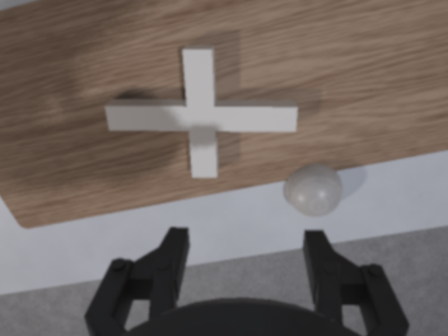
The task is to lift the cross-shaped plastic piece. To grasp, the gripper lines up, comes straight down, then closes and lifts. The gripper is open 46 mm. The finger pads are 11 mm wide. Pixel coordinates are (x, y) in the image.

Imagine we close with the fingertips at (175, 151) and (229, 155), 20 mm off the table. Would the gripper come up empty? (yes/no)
yes
